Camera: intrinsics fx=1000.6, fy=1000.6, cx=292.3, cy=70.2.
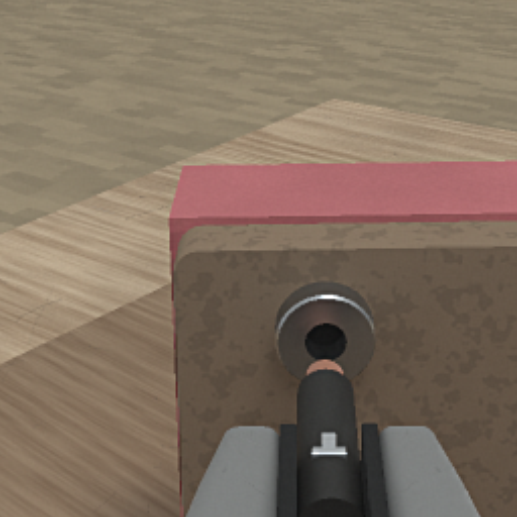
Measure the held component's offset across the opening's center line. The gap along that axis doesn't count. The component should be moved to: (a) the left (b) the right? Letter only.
b
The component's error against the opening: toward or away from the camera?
Away
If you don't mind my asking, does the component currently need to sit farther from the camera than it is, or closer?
closer
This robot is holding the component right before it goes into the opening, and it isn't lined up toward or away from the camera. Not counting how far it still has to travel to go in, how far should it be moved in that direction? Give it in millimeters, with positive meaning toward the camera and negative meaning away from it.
+2.3 mm
